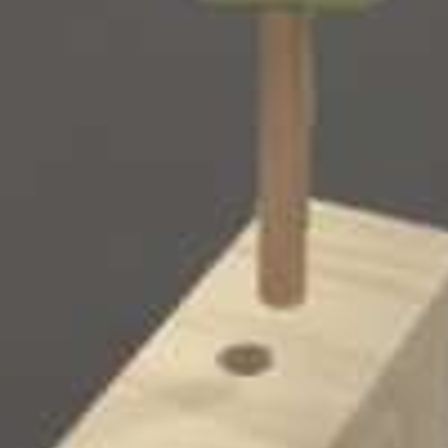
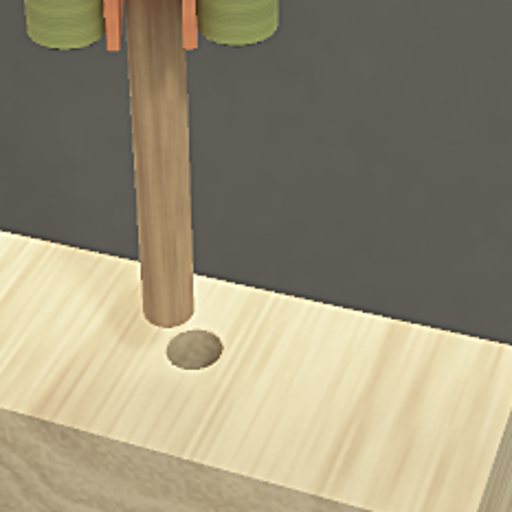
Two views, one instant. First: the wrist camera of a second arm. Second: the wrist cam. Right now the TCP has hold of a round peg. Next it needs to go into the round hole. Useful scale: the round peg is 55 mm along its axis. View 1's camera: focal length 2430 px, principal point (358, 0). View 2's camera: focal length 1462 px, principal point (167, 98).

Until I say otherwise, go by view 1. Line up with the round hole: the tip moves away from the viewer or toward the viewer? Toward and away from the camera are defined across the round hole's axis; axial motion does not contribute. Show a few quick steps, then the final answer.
View 1: tip at (281, 300), round hole at (244, 358)
View 2: tip at (168, 314), round hole at (194, 348)
Let g be the gap along the axis, d the offset away from view 1's camera, and s the offset to the right in view 1
s ≈ 3.8 mm
In view 1 it looks 6.1 mm out along the axis: 0.82 g + 0.57 d - 0.01 s = 6.1
In view 2 it looks -2.1 mm across the axis (right is positive): 1.0 d - 0.08 s = -2.1
Solving: g = 8.7 mm, d = -1.8 mm
Final answer: Away
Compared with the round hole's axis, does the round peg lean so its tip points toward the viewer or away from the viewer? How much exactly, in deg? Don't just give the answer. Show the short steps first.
If it were straight, the round peg would be seen about 56° from end-on
It's seen about 60° from end-on
Its top leans 60 - 56 = 4° away from the viewer, so its tip points toward the viewer
Final answer: Toward, 4 degrees
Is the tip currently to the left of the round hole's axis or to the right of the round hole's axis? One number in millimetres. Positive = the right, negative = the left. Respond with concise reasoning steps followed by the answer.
Tip at (281, 300), round hole at (244, 358)
Gap along the axis ≈ 8.7 mm
Pushed straight in, it lands at (280, 368)
Its miss has a component of 35.9 px to the right
Scale that way ≈ 9.35 px/mm
Offset = 35.9 / 9.35 = 3.8 mm
Final answer: 3.8
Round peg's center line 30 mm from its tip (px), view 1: (286, 39)
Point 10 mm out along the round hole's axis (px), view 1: (245, 280)
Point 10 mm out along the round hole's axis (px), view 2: (185, 278)
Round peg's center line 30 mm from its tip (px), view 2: (157, 66)
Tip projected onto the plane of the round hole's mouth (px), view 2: (177, 375)
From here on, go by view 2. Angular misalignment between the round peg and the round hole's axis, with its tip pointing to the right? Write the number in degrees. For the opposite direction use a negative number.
-4
